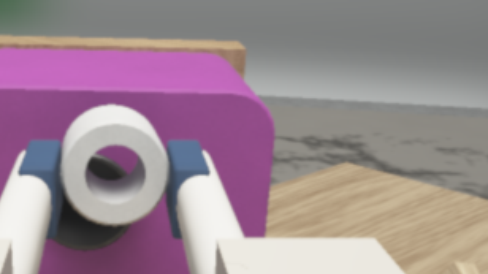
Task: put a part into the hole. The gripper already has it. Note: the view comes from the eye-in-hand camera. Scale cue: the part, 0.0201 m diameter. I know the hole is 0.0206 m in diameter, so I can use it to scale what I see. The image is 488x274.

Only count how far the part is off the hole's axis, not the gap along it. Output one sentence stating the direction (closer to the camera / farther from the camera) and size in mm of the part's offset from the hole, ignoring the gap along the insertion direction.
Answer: The part is 14.2 mm closer to the camera.
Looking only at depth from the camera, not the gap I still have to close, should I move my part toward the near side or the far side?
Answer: Toward the far side.
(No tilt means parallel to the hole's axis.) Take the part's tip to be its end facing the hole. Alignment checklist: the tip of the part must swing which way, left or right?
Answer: right
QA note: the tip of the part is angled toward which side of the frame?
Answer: Left
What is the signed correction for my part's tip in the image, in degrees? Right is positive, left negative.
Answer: 3°
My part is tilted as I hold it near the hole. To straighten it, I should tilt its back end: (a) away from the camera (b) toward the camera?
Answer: a
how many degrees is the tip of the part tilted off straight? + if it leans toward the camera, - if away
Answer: -4°
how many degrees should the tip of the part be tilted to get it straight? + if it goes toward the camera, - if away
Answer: +4°
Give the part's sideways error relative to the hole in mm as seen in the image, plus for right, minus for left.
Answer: +4.9 mm
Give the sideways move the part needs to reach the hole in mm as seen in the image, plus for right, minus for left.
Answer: -4.9 mm
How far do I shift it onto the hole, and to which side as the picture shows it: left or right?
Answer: 4.9 mm to the left
